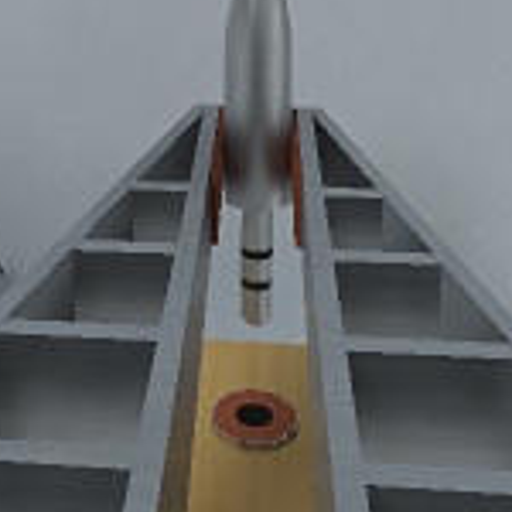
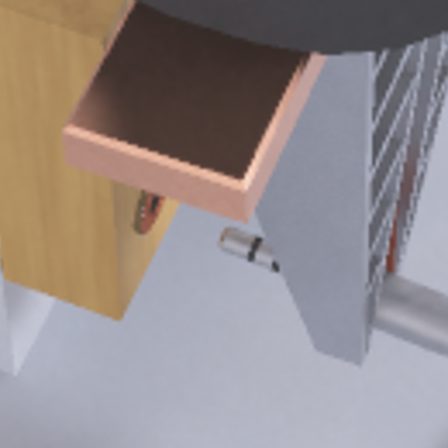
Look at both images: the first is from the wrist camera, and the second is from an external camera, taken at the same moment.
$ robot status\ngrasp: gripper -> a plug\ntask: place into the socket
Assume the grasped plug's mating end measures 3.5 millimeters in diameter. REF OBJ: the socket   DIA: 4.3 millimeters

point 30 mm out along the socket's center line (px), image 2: (368, 276)

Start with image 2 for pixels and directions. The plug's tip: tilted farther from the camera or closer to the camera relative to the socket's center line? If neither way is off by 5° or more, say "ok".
ok

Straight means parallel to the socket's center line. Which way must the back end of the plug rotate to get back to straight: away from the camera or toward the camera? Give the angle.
Toward the camera, 3°
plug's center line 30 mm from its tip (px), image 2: (434, 321)
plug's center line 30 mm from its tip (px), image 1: (258, 58)
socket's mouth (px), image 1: (254, 415)
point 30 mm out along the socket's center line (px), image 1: (254, 156)
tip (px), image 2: (222, 236)
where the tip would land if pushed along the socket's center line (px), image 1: (256, 400)
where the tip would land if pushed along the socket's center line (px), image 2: (155, 212)
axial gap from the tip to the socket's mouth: 10 mm
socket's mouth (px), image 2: (155, 200)

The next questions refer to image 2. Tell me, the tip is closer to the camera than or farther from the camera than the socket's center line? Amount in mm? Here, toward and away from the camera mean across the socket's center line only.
farther, 2 mm

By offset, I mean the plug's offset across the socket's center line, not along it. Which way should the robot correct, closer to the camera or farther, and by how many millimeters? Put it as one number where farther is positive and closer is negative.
-2 mm
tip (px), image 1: (256, 320)

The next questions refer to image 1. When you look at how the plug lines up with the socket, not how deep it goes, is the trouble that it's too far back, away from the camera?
Yes

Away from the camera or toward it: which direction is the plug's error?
Away from the camera.
